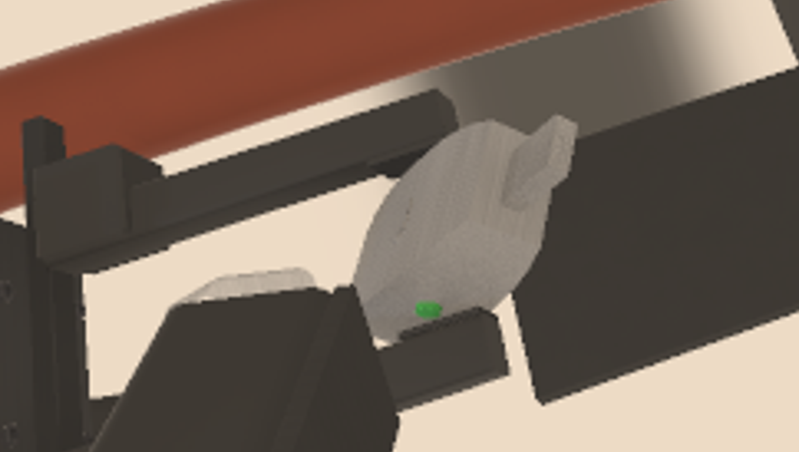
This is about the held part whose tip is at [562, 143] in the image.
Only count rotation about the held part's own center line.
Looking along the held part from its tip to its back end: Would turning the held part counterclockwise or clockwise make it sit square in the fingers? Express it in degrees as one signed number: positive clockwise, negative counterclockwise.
-26
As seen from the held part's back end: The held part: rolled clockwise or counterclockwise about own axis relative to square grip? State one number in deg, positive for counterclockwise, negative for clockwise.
26
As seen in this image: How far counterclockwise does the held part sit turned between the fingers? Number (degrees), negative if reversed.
-26
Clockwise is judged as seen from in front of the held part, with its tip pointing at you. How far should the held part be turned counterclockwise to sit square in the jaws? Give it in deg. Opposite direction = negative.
26
